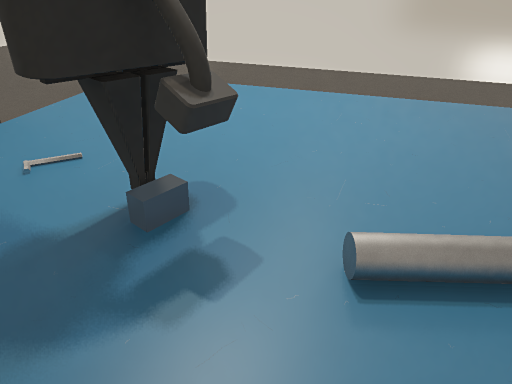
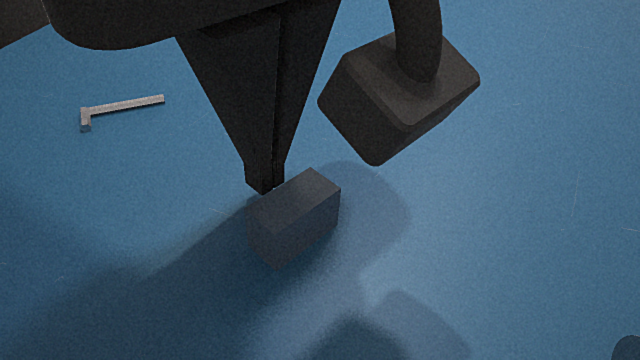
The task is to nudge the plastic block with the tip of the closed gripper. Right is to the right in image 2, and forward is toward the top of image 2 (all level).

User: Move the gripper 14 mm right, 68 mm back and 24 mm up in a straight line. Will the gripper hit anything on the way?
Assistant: Yes
